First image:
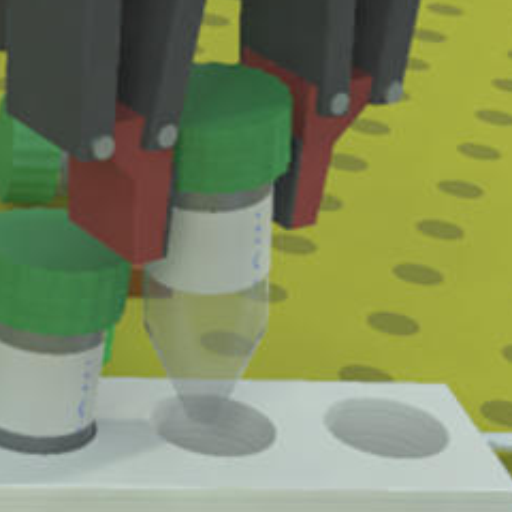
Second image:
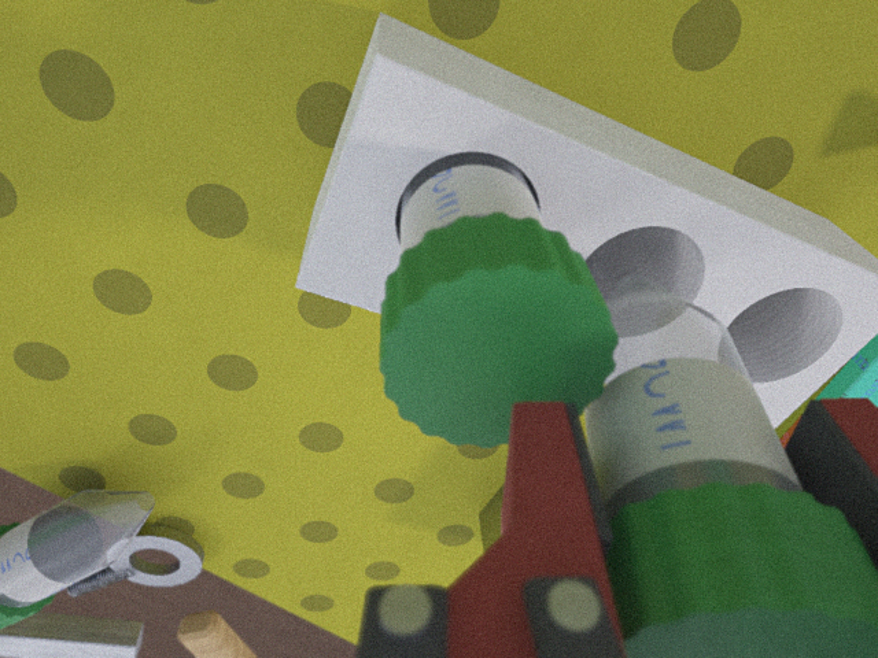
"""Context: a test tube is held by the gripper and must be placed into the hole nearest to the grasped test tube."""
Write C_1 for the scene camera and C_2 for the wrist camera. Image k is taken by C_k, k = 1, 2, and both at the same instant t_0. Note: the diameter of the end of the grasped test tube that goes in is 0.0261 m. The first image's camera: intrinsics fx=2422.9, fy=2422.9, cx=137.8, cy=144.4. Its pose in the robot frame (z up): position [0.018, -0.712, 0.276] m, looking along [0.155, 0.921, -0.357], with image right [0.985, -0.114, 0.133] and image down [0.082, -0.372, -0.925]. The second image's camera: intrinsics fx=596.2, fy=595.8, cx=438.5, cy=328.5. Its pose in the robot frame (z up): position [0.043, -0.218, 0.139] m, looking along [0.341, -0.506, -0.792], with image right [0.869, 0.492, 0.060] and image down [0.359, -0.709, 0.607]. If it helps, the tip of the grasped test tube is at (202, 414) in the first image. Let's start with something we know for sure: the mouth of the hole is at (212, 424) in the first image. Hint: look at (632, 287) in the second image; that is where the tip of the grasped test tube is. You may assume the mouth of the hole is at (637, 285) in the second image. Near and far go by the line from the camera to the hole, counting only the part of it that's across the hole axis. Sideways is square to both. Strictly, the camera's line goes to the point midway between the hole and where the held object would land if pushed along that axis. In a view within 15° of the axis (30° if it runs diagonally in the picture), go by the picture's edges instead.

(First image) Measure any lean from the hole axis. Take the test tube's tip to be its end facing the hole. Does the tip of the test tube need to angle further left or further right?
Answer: Further left
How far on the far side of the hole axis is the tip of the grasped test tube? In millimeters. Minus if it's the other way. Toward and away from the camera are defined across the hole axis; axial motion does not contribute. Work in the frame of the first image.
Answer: -0.6
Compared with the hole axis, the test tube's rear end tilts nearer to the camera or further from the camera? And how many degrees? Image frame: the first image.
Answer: Nearer, 6.4°
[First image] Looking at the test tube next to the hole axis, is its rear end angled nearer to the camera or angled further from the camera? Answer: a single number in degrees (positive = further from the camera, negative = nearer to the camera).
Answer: -6.4
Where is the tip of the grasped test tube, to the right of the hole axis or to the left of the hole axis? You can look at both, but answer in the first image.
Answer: Left
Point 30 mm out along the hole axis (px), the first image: (232, 299)
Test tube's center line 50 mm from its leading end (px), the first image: (208, 210)
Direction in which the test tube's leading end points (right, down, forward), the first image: [-0.01, 0.89, 0.45]
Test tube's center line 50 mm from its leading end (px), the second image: (688, 484)
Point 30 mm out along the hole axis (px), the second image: (694, 381)
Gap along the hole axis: 2.3 mm
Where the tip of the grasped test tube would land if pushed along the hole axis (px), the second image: (629, 281)
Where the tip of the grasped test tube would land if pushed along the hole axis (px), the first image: (201, 424)
